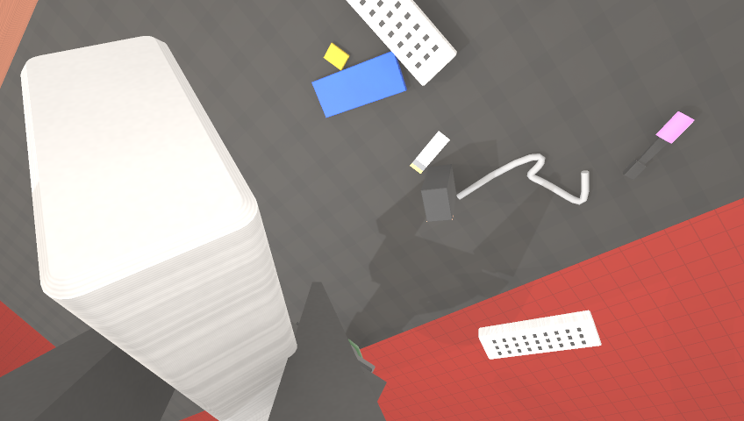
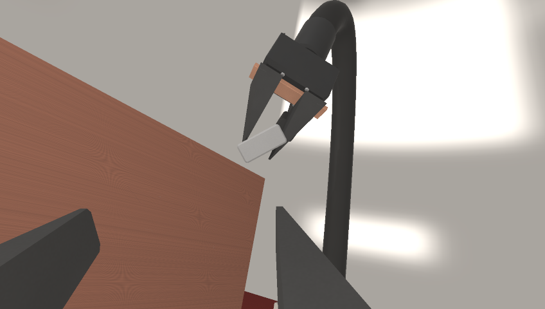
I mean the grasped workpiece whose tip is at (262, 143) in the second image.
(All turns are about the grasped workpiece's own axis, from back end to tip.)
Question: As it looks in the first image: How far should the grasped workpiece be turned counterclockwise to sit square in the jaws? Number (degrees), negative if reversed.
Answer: -31.9
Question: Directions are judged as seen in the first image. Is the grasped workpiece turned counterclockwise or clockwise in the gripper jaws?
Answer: counterclockwise
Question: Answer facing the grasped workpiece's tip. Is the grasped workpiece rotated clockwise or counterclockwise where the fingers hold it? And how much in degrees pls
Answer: clockwise, 31.9 degrees
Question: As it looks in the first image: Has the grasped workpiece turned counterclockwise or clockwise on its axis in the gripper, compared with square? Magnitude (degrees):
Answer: counterclockwise, 31.9 degrees
